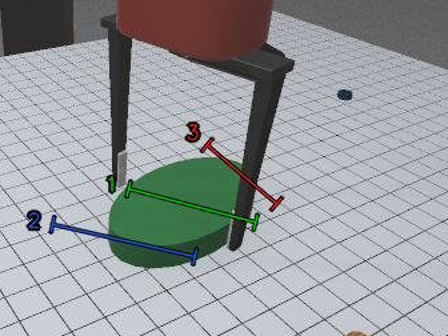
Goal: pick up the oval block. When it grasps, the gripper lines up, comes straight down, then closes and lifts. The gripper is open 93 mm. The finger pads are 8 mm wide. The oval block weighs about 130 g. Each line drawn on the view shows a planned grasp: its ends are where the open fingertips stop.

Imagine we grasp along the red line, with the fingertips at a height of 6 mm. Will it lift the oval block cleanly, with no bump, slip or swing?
No.
